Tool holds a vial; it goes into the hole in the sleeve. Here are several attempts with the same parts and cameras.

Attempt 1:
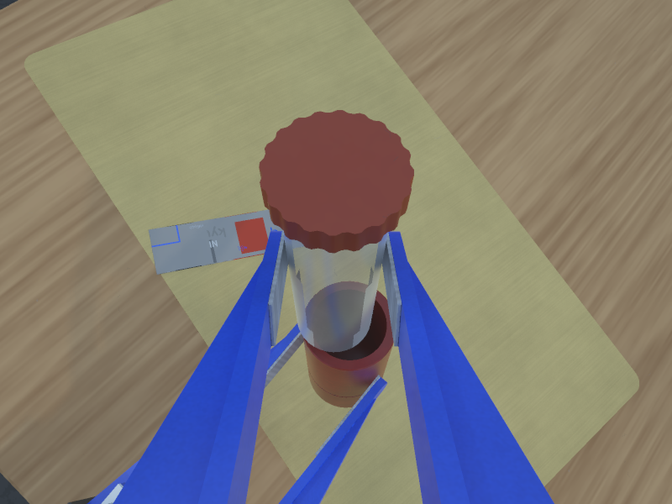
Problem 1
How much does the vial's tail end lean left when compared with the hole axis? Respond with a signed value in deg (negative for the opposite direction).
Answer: 0

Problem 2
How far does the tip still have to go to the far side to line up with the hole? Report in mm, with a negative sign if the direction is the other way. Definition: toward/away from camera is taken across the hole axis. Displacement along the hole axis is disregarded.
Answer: -1

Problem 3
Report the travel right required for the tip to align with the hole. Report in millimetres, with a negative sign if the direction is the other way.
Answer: 6

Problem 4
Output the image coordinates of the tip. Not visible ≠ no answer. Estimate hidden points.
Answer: (334, 317)

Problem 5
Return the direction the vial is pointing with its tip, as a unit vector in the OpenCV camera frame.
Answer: [-0.01, 0.47, 0.88]

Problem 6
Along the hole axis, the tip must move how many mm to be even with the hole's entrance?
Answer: 2 mm

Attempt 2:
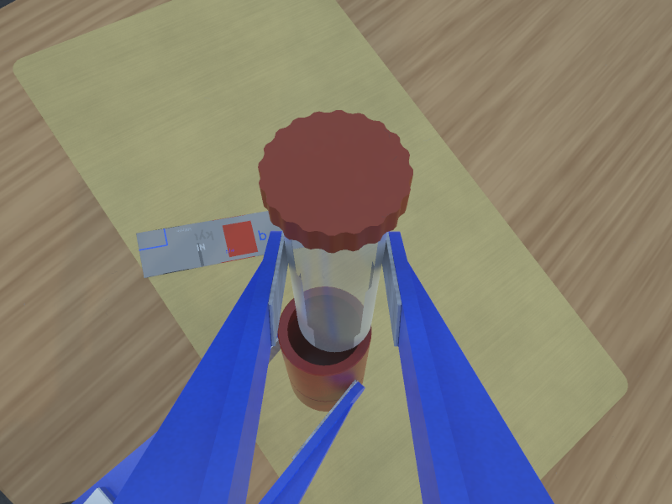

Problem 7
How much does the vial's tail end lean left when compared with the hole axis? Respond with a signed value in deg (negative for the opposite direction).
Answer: 0

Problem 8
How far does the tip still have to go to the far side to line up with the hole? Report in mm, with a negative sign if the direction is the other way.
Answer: -3

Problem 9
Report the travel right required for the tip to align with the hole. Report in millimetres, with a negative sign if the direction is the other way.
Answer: -4

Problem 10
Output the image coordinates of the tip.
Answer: (334, 317)

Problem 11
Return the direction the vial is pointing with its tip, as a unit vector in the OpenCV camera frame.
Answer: [0.00, 0.47, 0.88]

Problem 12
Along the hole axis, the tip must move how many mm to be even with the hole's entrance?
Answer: 4 mm

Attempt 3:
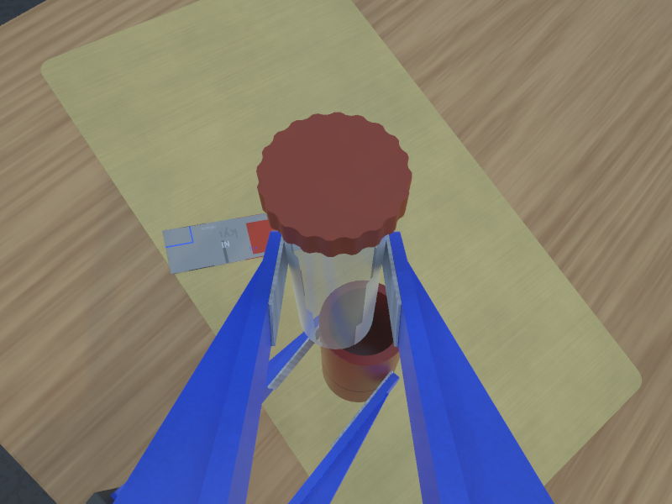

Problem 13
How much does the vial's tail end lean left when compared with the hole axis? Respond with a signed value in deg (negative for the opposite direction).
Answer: 0

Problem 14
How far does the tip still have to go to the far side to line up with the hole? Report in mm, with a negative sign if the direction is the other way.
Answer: 2

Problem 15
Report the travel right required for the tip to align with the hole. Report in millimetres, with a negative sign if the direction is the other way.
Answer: 11

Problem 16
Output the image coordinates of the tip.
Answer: (336, 314)

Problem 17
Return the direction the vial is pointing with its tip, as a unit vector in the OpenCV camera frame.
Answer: [0.00, 0.45, 0.89]

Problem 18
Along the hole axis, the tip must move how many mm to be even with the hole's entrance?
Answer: 10 mm

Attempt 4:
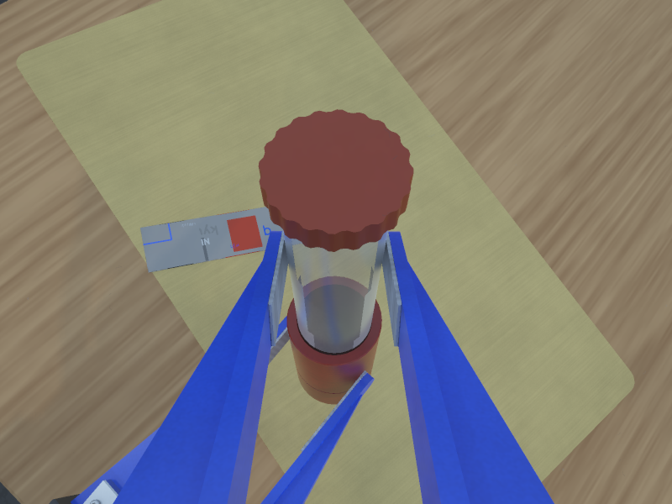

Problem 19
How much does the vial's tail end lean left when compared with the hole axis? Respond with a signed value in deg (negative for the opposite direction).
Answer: 0

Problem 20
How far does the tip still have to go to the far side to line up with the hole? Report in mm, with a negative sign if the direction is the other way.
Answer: 0

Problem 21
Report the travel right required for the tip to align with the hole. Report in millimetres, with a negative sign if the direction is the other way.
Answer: 0

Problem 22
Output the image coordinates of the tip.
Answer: (334, 318)

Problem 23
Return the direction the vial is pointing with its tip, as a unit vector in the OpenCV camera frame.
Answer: [-0.01, 0.48, 0.88]

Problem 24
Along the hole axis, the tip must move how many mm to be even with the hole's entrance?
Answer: 0 mm

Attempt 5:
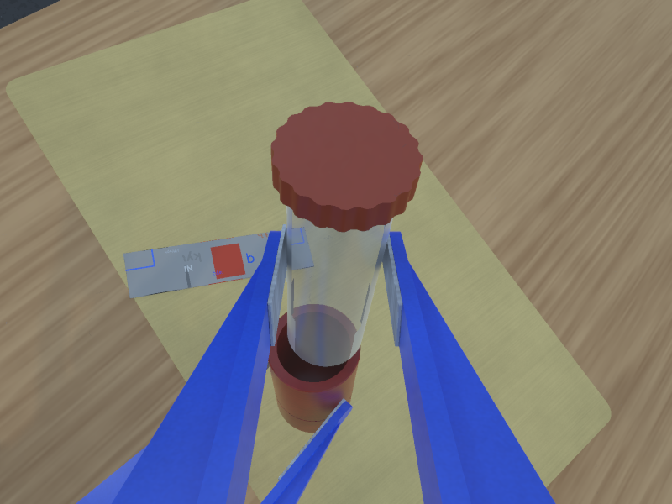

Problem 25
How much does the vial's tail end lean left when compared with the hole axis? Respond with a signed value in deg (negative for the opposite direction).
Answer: -2

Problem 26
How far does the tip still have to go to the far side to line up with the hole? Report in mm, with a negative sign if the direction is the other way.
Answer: -2

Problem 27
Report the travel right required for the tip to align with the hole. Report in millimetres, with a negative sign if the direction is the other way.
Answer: -4

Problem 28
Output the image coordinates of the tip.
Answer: (325, 332)

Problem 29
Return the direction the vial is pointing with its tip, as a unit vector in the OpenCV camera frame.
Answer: [-0.07, 0.57, 0.81]

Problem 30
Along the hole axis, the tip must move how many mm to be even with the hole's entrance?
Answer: 9 mm

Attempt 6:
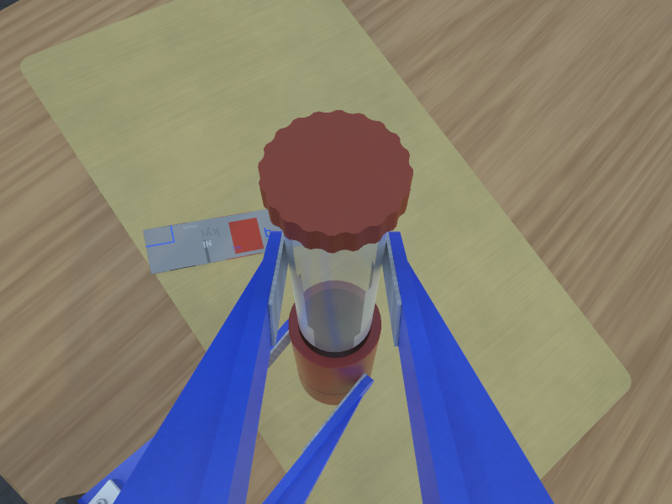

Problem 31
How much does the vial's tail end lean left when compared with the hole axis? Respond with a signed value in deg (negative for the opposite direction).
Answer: 0

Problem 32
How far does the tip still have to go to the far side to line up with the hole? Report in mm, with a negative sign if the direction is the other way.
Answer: 0

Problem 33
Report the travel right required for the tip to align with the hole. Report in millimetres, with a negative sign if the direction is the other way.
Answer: 0

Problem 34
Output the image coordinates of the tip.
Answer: (334, 317)

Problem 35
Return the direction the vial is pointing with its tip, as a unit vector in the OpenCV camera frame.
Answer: [0.00, 0.47, 0.88]

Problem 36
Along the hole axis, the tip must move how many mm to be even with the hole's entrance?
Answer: 5 mm

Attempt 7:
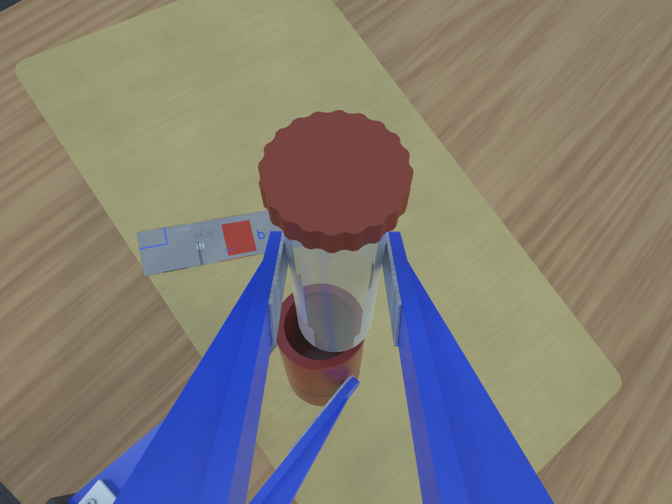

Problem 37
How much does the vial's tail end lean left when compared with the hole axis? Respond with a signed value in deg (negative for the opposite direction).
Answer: 0

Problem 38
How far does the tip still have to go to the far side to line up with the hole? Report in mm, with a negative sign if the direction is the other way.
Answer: 0

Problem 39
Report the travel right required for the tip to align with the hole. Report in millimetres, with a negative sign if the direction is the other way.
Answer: -6

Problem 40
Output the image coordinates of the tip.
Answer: (334, 317)

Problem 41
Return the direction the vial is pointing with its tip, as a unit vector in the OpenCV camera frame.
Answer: [0.00, 0.47, 0.88]

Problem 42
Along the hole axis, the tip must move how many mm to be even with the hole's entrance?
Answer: 9 mm

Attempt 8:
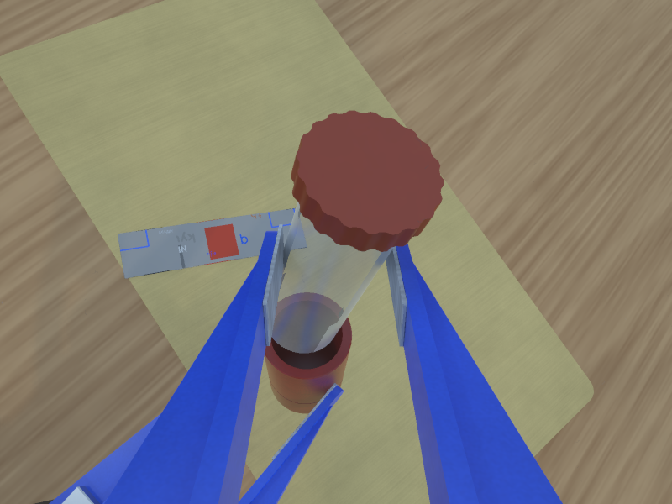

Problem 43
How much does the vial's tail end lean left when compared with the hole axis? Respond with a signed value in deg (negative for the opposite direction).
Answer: -10

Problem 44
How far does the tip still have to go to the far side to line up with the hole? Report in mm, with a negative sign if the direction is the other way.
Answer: -1

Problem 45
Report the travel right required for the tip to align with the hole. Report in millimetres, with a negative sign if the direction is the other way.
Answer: 2

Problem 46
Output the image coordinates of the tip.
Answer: (301, 318)

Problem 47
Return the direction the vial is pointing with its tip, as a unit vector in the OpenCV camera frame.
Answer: [-0.23, 0.48, 0.85]

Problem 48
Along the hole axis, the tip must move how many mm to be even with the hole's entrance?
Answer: 13 mm
